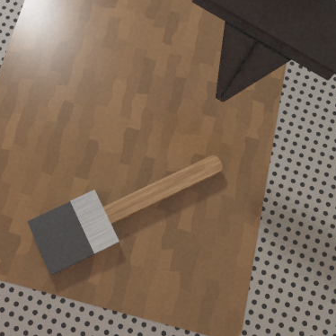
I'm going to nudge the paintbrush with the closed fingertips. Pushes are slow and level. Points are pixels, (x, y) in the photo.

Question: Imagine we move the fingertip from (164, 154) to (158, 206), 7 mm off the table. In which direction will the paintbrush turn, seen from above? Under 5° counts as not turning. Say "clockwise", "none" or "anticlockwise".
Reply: clockwise

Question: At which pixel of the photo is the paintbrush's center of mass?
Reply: (109, 215)
